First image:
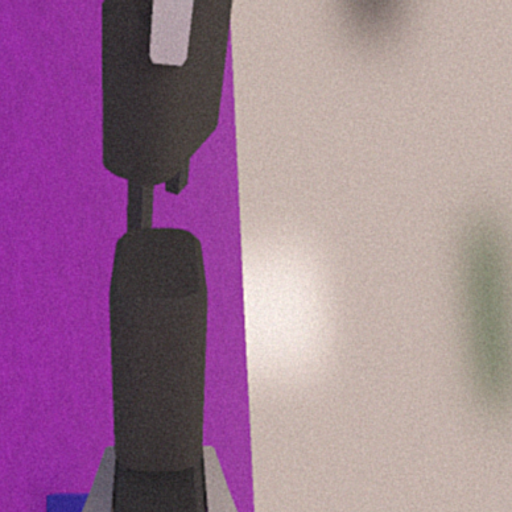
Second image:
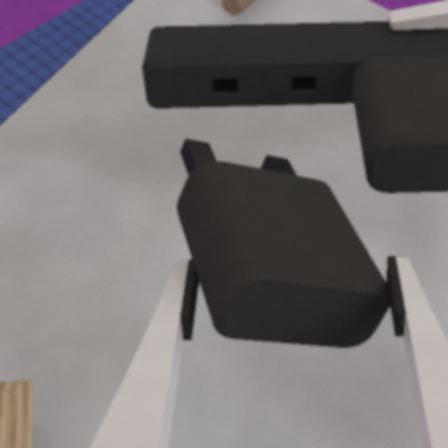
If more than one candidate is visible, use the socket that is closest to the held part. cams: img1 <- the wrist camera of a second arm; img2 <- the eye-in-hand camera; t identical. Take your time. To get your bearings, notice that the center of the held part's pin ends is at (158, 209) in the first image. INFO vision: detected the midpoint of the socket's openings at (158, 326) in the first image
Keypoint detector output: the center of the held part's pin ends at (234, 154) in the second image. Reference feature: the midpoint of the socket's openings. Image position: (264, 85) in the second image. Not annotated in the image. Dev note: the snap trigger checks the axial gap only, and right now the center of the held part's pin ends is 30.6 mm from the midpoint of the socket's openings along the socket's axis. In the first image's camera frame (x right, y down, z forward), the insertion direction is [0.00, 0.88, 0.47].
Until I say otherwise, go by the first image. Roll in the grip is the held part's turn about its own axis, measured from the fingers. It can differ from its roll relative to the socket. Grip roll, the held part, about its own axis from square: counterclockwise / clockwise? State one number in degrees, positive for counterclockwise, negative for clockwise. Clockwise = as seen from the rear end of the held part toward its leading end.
-25
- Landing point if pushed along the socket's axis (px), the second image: (237, 86)
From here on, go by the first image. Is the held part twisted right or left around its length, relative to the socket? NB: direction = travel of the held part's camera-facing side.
Left
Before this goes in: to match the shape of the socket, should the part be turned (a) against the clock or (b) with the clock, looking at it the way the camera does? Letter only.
a
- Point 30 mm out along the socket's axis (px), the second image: (265, 151)
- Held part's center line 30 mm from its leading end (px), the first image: (164, 103)
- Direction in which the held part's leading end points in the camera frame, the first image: [-0.05, 0.72, 0.70]
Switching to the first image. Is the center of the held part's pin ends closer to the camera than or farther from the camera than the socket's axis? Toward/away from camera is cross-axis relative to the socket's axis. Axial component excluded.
Farther
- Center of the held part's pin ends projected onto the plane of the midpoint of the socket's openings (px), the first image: (158, 313)
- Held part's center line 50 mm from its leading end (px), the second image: (297, 291)
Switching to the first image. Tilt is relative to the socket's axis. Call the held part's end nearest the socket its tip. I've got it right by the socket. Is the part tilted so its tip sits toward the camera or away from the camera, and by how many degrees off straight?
Tip away from the camera, 16°
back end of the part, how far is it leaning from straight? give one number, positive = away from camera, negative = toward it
-16°
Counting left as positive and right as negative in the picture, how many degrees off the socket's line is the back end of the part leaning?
-3°
